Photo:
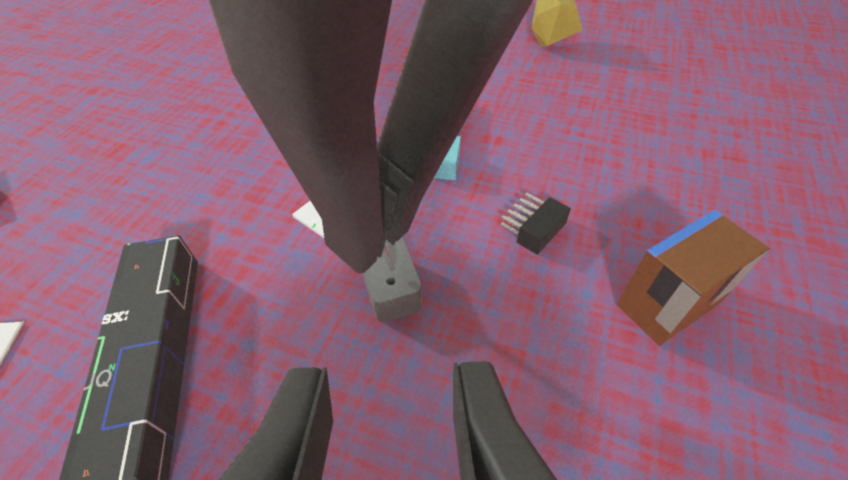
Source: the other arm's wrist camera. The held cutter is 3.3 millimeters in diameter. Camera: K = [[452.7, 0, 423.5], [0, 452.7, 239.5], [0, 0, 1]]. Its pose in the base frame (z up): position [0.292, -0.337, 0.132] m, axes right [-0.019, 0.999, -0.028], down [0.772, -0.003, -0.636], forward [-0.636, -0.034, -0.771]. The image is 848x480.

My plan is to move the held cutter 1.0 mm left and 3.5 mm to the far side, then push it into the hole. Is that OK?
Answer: Not yet. That move goes the wrong way. Tilt the held cutter's top 8 degrees right and 13 degrees to the far side, pivoting on its lower end. Shift the held cutter 1.0 mm left and 3.5 mm to the near side. Then push it straight in.
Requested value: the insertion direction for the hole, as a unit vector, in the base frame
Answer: [0.00, 0.00, -1.00]
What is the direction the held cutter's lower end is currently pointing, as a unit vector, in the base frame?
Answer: [-0.25, 0.09, -0.96]
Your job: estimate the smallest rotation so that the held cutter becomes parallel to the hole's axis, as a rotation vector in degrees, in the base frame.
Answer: [-5, -15, 0]
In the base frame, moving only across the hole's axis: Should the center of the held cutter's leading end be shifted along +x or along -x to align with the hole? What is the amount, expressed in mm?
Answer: +x, 3.6 mm
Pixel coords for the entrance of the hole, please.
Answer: (391, 281)
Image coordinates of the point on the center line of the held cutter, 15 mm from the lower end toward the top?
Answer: (384, 252)
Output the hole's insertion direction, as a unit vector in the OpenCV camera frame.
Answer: [0.03, 0.64, 0.77]
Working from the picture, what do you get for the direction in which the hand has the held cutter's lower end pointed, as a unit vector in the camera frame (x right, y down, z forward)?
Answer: [0.12, 0.42, 0.90]
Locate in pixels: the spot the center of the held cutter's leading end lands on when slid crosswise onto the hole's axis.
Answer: (390, 274)
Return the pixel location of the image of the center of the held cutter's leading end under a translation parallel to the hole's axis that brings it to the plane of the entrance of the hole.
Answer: (392, 273)
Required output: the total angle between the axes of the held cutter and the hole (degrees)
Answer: 16 degrees
